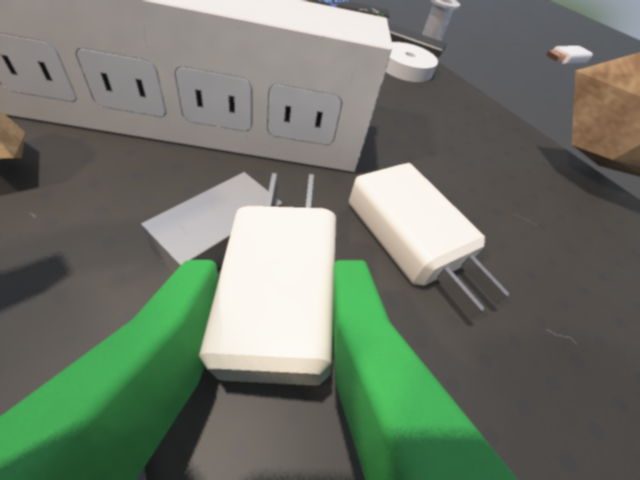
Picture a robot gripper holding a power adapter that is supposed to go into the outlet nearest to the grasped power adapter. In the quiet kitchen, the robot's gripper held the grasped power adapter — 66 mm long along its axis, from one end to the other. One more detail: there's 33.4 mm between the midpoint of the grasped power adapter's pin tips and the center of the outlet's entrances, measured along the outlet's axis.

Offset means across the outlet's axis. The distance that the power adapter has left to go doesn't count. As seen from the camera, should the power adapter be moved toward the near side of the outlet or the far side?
near
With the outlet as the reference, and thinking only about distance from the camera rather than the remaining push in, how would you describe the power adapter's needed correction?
Closer to the camera
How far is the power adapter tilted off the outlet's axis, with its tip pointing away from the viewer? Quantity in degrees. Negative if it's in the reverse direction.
-4
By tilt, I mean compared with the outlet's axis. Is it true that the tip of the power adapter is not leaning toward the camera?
No
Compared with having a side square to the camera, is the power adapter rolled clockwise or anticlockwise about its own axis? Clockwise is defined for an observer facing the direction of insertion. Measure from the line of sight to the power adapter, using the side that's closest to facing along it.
Anticlockwise
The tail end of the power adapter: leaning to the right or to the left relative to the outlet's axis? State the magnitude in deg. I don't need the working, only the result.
1° right
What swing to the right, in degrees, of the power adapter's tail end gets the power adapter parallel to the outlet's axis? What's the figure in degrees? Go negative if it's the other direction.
-1
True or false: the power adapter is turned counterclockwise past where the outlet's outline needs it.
True
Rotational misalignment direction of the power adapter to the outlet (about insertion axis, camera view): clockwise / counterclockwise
counterclockwise
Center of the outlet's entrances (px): x=303, y=117
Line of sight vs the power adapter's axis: 44°
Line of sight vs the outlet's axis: 30°
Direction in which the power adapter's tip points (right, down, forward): [0.05, -0.81, 0.59]
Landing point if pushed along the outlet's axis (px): x=302, y=127
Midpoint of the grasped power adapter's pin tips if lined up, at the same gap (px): x=294, y=169
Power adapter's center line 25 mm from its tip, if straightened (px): x=284, y=233
